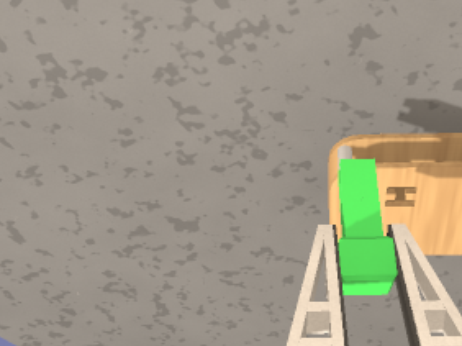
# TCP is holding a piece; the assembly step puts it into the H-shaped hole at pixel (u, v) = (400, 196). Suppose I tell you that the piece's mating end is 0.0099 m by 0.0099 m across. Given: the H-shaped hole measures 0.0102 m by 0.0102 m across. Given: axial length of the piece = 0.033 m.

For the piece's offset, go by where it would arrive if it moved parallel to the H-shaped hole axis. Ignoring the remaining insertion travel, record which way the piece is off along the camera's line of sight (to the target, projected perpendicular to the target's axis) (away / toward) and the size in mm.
Toward, 31.3 mm

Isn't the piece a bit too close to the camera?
Yes

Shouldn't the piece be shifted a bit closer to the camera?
No

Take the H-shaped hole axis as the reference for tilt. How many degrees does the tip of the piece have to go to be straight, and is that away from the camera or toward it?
13.8°, away from the camera

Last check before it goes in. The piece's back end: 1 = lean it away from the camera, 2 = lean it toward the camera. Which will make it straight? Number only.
2

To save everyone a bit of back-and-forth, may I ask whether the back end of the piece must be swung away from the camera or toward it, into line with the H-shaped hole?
Toward

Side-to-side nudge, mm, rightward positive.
12.6 mm
